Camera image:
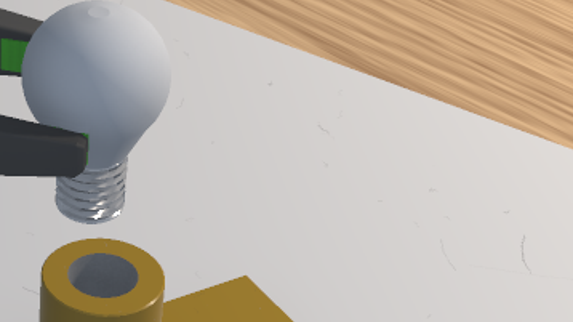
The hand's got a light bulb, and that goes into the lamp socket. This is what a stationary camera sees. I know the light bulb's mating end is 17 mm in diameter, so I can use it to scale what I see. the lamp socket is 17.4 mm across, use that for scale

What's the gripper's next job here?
Tilt the light bulb's top 2.4° away from the camera, pivoting on its leading end. Shift the light bulb 4.2 mm right and 0.8 mm towards the camera. Then push it straight in.
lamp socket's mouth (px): (102, 275)
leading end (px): (89, 203)
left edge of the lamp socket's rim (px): (67, 272)
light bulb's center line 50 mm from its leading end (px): (98, 27)
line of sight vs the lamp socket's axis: 51.2°
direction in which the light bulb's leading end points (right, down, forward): [0.03, 0.82, 0.58]
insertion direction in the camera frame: [0.02, 0.84, 0.54]
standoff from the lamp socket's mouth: 20.9 mm
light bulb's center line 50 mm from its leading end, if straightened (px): (99, 22)
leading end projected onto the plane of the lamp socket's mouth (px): (86, 271)
